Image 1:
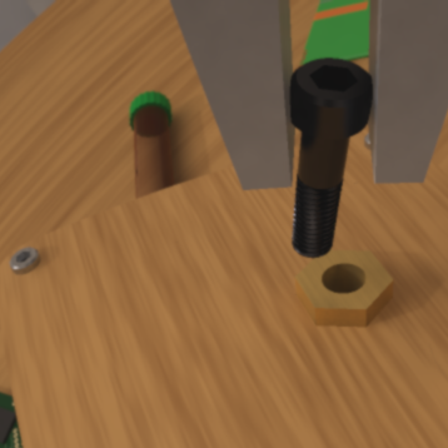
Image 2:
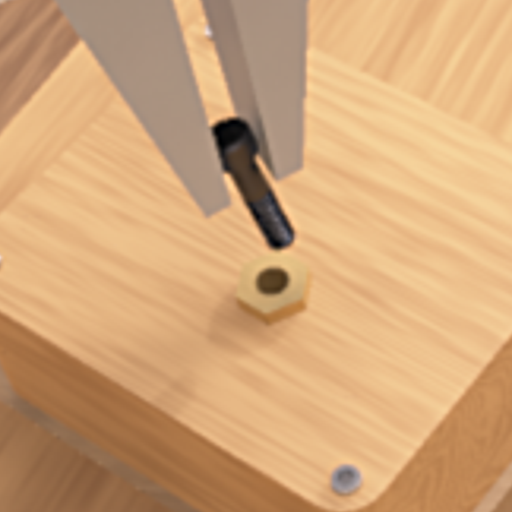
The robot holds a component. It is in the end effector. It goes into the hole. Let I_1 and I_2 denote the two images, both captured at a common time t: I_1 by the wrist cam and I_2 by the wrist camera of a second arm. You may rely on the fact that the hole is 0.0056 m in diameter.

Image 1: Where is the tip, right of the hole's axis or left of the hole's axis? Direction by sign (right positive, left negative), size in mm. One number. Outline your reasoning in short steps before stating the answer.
Tip at [312, 243], hole at [343, 278]
Gap along the axis ≈ 6.9 mm
Pushed straight in, it lands at [315, 285]
Its miss has a component of 29.0 px left
Scale that way ≈ 8.01 px/mm
Offset = 29.0 / 8.01 = 3.6 mm
So: -3.6
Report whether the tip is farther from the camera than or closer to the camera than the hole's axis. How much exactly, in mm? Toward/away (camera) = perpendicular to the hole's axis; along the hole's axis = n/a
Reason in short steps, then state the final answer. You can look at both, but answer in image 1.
Image 1: tip at [312, 243], hole at [343, 278]
Image 2: tip at [282, 239], hole at [272, 281]
Let g be the gap along the axis, d the offset away from image 1's camera, and s the offset to the right in image 1
s ≈ -3.6 mm
In image 1 it looks 4.3 mm out along the axis: 0.73 g + 0.68 d + 0.02 s = 4.3
In image 2 it looks 5.7 mm out along the axis: 0.61 g - 0.76 d - 0.2 s = 5.7
Solving: g = 6.9 mm, d = -1.0 mm
So: Closer, 1.0 mm
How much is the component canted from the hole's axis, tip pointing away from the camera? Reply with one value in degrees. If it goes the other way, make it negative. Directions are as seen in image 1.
10
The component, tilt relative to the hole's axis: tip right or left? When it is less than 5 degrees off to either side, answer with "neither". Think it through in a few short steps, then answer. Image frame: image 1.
Tip at [312, 243]
20 mm back along its center line: [328, 111]
If it were straight, that would be at [303, 92]
The difference has a component of 24.9 px right
At about 10.42 px/mm, that's 24.9 / 10.42 = 2.4 mm
Its back end leans asin(2.4 / 20) = 7° that way, so its tip points left
So: Left
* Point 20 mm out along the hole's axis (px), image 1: [341, 142]
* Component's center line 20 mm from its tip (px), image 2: [234, 152]
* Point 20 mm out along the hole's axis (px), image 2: [249, 202]
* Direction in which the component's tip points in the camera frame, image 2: [0.32, 0.67, 0.67]
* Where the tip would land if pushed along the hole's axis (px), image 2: [289, 266]
